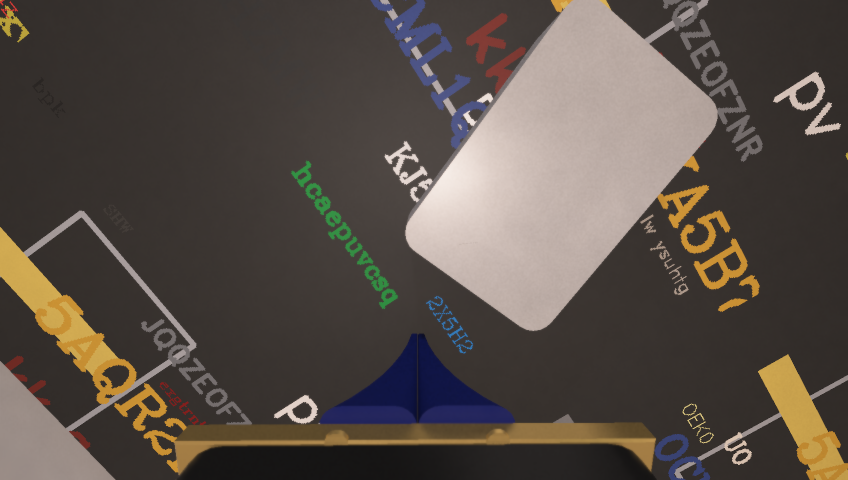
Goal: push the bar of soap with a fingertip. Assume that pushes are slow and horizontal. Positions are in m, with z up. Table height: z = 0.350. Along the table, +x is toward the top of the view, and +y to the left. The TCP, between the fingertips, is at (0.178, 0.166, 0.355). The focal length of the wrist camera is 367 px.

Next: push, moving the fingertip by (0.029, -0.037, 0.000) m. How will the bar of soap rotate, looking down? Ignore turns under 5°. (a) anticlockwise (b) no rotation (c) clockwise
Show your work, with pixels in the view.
The push goes from (417, 340) to (513, 270).
In the view, it goes mostly right.
The center of mass is at (543, 176). Projected to the push's height, it's at (535, 176).
The push's line passes below the center of mass.
Pushing right, below the center of mass, turns it counterclockwise.
Answer: a
